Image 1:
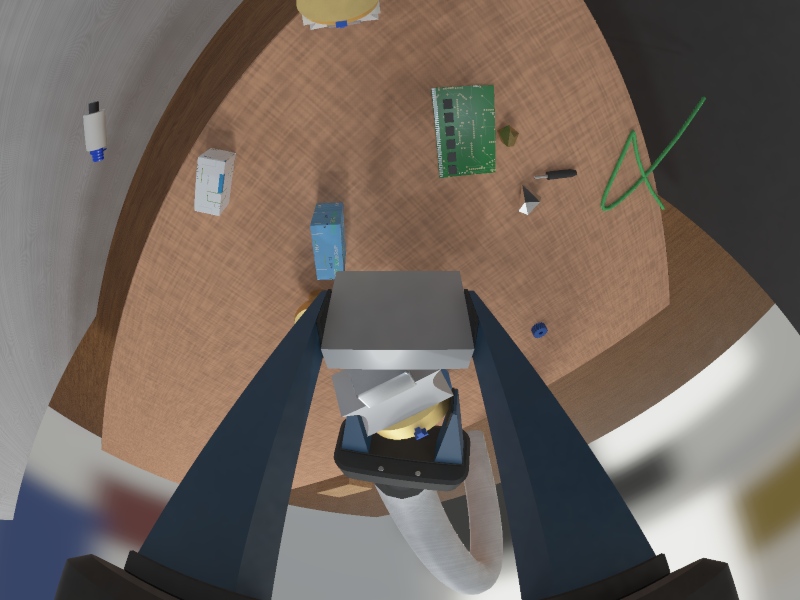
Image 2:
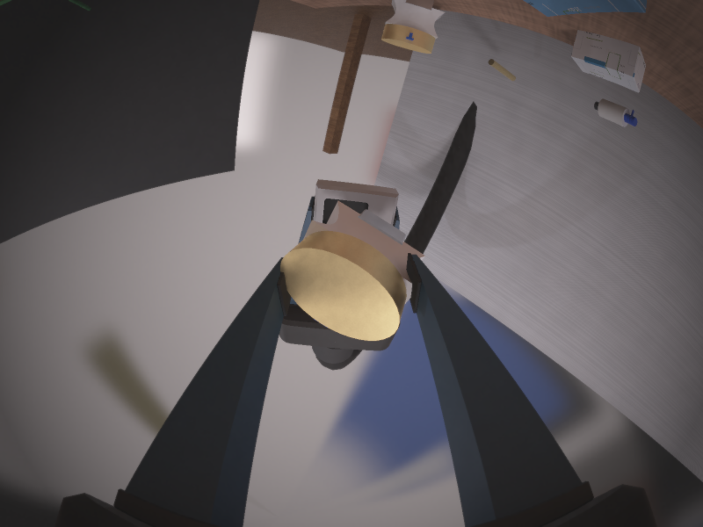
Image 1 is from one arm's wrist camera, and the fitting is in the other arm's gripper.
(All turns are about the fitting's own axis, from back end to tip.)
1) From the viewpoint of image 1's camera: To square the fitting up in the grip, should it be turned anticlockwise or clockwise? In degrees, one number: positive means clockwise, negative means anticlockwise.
28.3

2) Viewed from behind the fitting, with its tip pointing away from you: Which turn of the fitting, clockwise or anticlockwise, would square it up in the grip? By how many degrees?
anticlockwise, 28.3°

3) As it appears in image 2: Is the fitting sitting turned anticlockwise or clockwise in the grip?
clockwise

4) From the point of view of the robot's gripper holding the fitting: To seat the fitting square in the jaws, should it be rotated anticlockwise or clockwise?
anticlockwise

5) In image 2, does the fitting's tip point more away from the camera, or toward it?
away
